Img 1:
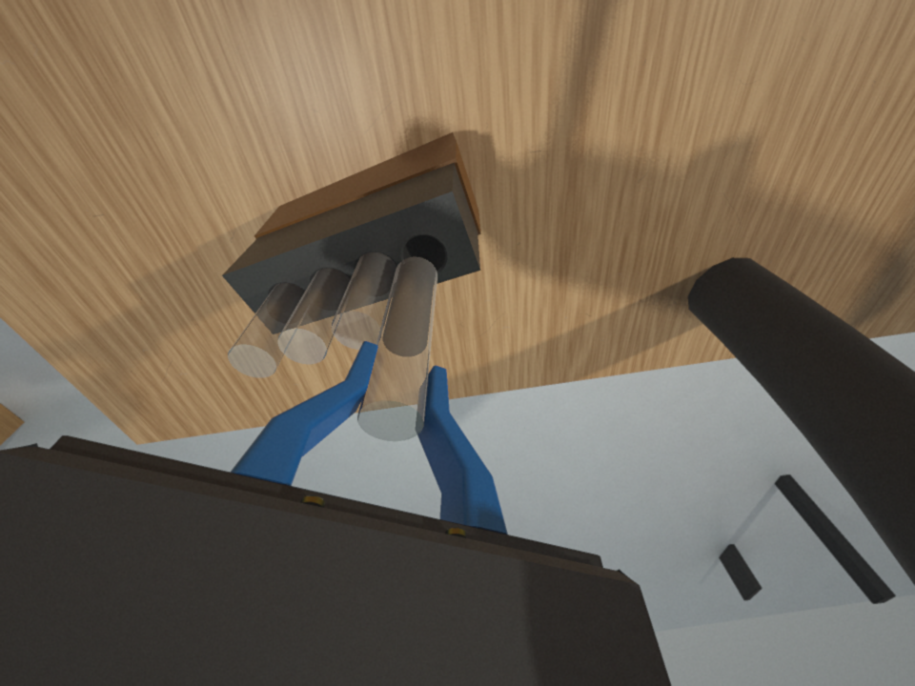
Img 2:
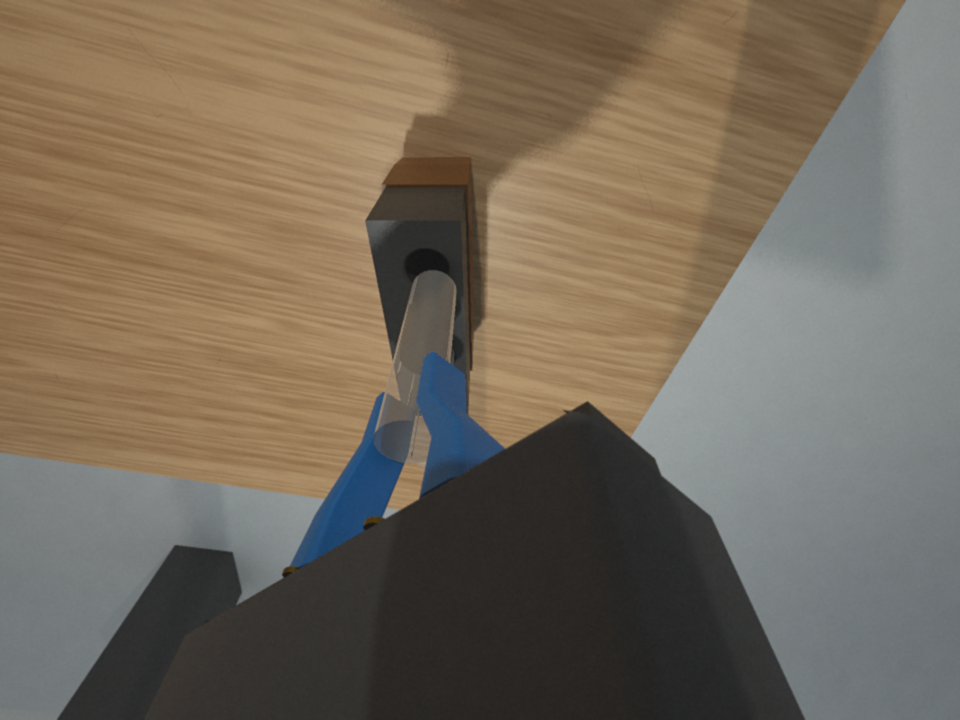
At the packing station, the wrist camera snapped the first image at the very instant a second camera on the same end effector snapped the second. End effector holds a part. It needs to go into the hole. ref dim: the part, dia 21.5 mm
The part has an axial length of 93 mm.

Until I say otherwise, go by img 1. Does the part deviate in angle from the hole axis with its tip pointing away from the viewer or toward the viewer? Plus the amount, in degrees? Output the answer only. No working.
0°
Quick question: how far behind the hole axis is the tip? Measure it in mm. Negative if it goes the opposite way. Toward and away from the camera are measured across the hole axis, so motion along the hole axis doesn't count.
6.3
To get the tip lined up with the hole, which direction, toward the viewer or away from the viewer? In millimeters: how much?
toward, 6.3 mm
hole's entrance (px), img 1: (424, 256)
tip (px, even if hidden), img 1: (416, 274)
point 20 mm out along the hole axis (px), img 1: (420, 275)
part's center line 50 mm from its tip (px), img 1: (405, 337)
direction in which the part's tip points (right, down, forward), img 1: [0.01, -0.65, 0.76]
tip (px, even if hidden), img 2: (434, 289)
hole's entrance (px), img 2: (427, 270)
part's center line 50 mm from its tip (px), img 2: (423, 354)
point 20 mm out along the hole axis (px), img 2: (422, 291)
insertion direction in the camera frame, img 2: [0.01, -0.65, 0.76]
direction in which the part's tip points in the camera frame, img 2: [0.00, -0.65, 0.76]
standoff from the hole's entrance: 9.3 mm
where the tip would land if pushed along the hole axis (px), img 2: (436, 279)
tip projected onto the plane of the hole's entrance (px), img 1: (418, 266)
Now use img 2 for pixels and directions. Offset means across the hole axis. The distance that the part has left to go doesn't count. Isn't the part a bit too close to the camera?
No
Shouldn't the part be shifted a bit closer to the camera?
Yes
